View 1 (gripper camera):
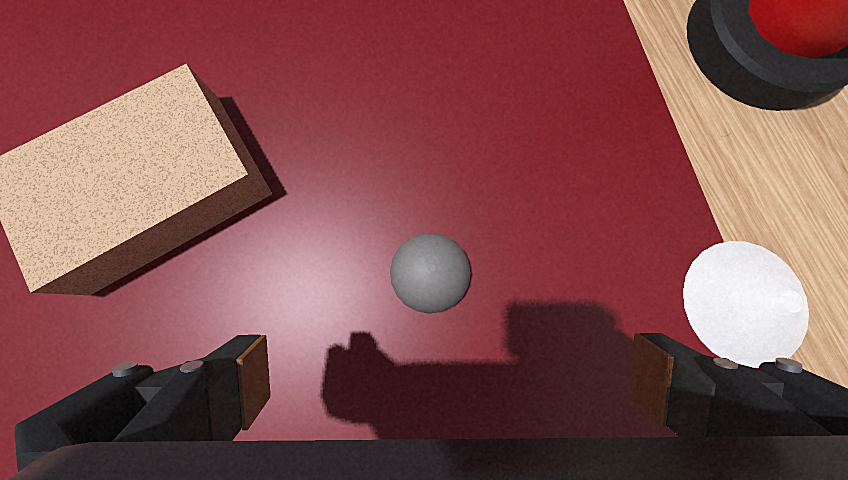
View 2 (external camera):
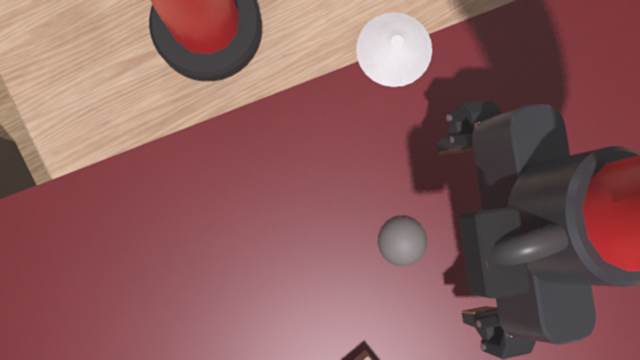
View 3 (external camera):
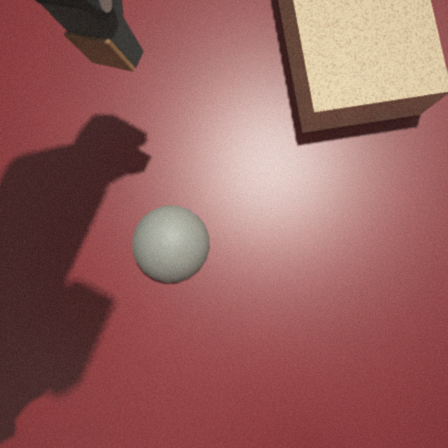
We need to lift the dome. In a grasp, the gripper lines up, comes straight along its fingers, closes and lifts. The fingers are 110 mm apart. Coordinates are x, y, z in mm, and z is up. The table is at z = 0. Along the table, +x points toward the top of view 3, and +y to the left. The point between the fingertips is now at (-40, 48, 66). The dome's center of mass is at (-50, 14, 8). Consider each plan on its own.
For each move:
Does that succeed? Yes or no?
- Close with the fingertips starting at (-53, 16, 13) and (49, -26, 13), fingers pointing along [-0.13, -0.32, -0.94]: No
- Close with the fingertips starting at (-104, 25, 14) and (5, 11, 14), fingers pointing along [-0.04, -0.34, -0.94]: No
